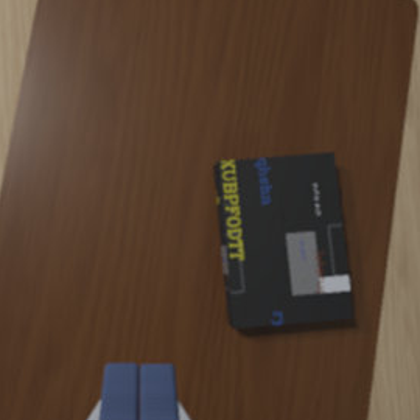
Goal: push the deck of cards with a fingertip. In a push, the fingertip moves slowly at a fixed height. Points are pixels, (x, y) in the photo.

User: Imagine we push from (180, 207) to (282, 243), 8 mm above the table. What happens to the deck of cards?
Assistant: It slides along with almost no turn.
